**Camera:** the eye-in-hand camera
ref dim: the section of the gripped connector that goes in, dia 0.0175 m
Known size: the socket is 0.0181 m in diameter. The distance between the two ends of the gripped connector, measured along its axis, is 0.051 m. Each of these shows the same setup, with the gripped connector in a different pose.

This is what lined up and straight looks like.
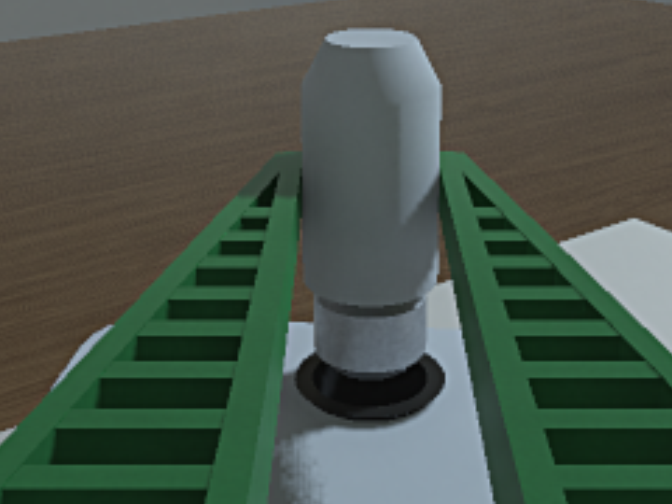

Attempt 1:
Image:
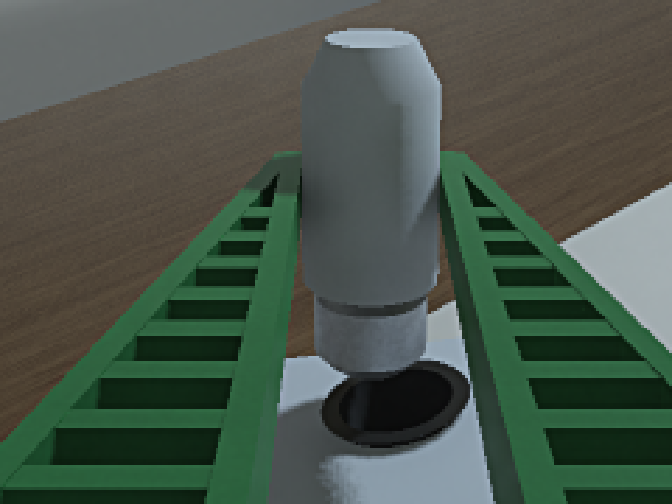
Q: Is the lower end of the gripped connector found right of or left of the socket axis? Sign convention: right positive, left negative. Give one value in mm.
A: -2.7
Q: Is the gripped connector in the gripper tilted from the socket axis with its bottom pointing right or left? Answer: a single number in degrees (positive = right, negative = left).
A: -11
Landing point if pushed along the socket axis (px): (377, 394)
